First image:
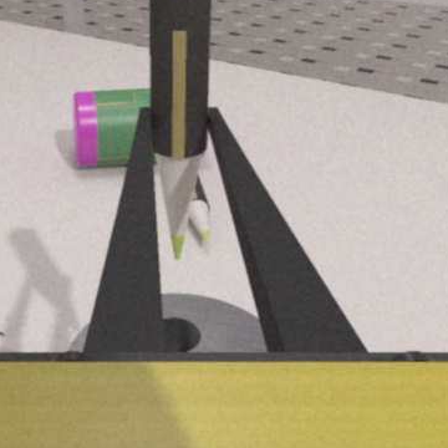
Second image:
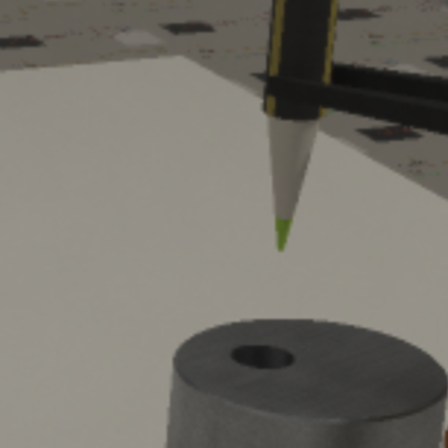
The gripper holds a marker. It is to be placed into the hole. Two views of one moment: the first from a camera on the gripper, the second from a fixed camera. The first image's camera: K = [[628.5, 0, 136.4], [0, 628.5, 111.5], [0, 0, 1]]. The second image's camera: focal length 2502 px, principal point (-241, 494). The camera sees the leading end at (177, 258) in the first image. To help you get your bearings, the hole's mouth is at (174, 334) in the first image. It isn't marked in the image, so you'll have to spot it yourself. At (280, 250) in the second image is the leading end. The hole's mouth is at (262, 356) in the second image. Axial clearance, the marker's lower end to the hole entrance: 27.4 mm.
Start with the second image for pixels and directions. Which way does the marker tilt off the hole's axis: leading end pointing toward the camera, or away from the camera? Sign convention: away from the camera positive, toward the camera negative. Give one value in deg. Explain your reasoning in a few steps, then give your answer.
If it were straight, the marker would be seen about 71° from end-on
It's seen about 70° from end-on
Its upper end leans 71 - 70 = 1° toward the camera, so its leading end points away from the camera
Answer: 1

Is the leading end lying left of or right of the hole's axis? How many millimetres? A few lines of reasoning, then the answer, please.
Leading end at (280, 250), hole at (262, 356)
Gap along the axis ≈ 27.4 mm
Pushed straight in, it lands at (269, 358)
Its miss has a component of 7.1 px right
Scale that way ≈ 4.25 px/mm
Offset = 7.1 / 4.25 = 1.7 mm
Answer: right, 1.7 mm
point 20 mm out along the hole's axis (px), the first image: (175, 277)
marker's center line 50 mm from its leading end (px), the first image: (179, 85)
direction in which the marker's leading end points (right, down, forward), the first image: [0.01, 0.94, 0.35]
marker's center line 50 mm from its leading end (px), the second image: (301, 42)
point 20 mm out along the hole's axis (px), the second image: (270, 278)
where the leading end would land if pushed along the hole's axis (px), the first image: (175, 339)

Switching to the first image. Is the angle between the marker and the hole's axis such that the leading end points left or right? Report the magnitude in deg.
right, 1°

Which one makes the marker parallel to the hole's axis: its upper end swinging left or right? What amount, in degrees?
right, 1°
